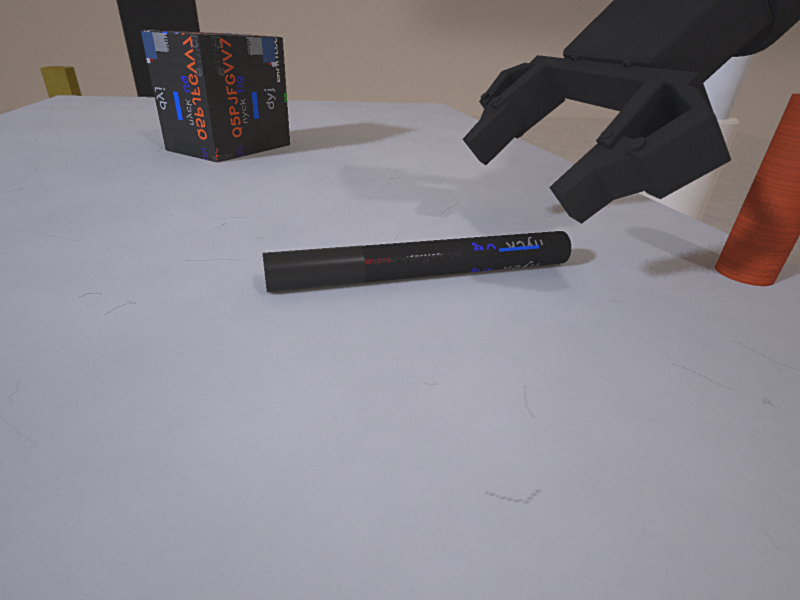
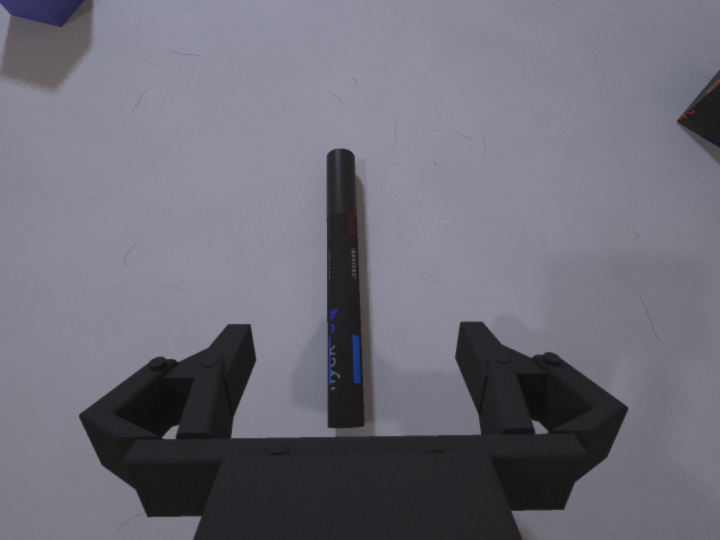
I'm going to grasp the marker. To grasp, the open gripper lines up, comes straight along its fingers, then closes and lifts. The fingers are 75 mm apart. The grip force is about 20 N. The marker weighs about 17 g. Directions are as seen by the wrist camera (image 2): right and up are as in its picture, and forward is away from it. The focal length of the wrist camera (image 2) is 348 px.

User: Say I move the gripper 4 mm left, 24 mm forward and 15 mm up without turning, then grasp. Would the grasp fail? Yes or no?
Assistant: Yes
